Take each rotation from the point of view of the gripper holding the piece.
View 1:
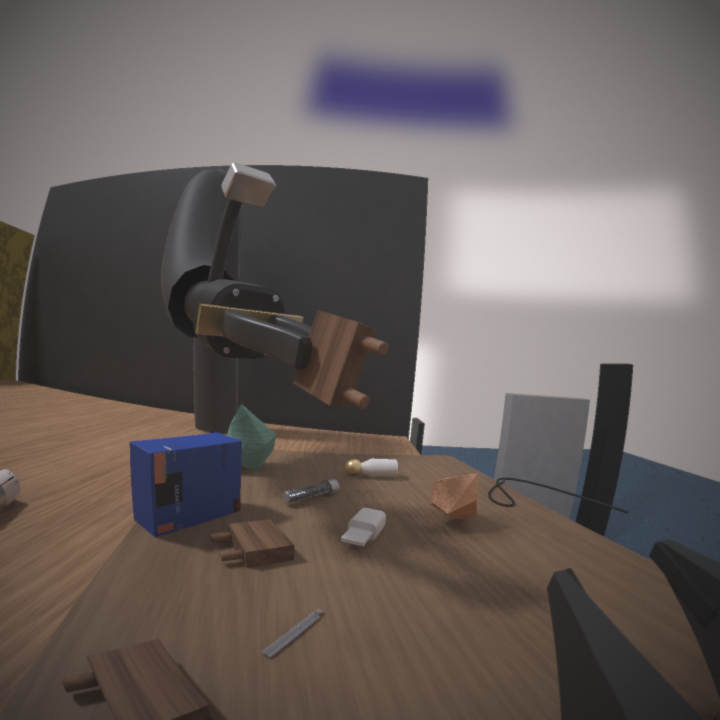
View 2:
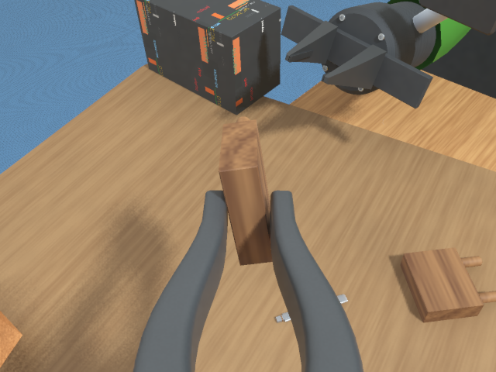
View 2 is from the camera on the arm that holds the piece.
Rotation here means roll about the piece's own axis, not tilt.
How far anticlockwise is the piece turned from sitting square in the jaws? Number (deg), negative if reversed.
9
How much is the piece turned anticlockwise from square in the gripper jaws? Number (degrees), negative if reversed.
9
